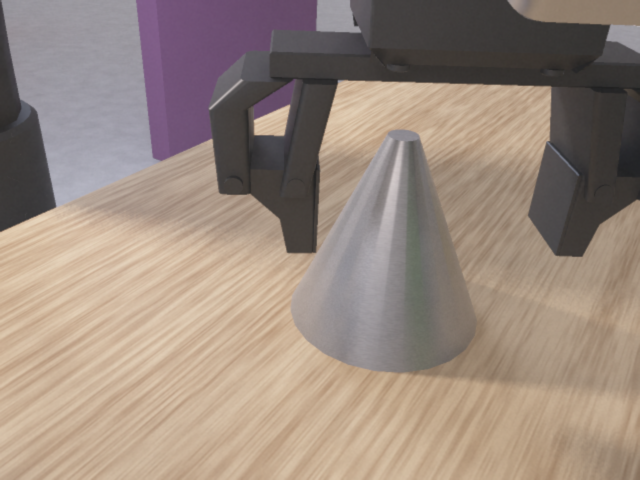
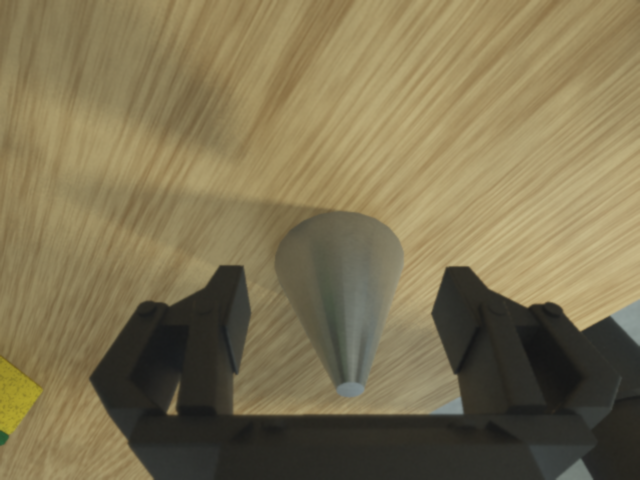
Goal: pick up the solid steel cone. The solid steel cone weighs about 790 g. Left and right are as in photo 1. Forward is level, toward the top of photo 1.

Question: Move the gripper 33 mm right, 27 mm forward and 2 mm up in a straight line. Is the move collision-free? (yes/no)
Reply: no
